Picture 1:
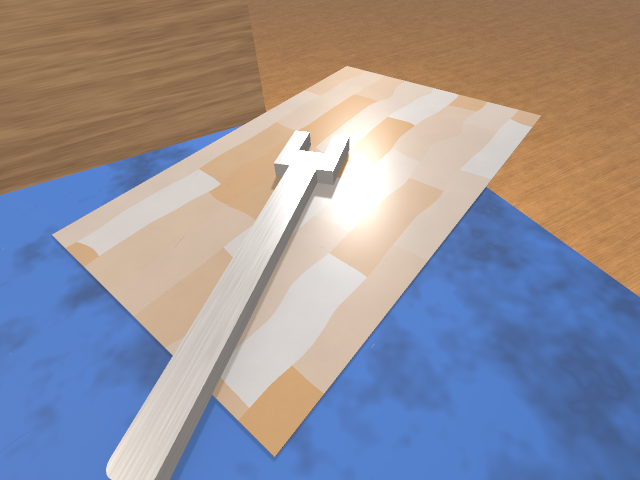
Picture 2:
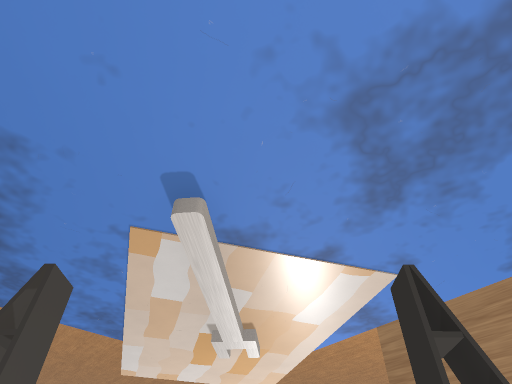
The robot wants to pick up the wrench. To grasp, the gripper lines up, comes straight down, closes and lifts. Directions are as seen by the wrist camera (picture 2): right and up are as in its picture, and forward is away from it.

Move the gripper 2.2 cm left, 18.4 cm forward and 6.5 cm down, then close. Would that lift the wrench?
Yes.

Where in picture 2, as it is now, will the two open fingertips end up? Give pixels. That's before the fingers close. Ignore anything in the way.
(157, 300) and (282, 301)

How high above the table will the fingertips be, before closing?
0.7 cm

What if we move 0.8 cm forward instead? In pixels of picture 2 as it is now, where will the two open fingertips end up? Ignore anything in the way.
(77, 270) and (386, 271)
